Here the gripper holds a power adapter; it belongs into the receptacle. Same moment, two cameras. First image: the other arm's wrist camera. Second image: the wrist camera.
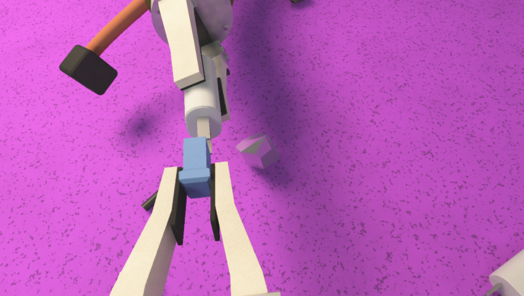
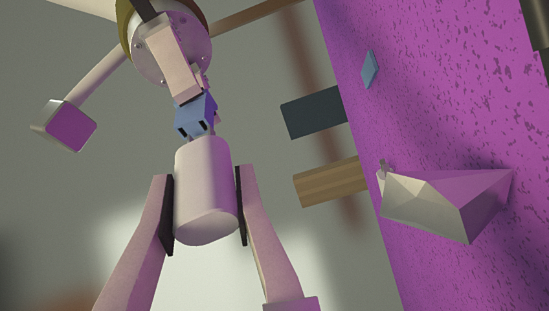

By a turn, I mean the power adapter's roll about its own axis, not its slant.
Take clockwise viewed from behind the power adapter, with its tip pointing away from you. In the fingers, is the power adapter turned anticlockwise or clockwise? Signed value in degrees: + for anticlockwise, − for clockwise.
20.6

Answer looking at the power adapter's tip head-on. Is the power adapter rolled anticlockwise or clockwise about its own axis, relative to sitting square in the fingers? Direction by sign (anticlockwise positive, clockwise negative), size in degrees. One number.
-20.6

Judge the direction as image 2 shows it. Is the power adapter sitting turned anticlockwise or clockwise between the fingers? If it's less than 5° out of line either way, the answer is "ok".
Anticlockwise
